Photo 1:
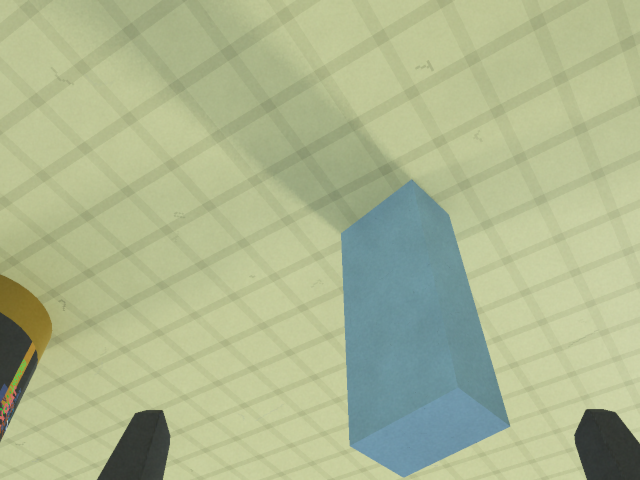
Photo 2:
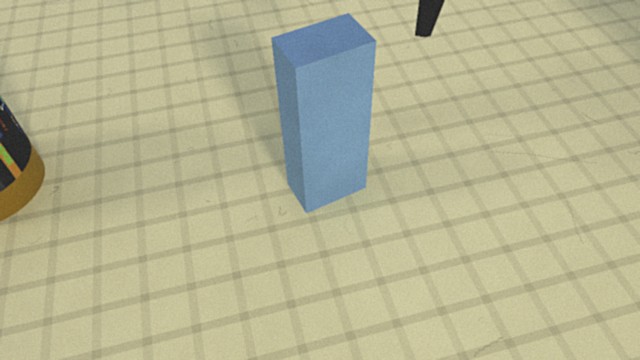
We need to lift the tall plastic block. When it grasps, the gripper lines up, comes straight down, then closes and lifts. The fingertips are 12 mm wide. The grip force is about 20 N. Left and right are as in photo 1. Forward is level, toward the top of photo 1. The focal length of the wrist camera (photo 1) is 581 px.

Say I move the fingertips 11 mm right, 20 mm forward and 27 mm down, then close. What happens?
The fingers miss it, and close on air.
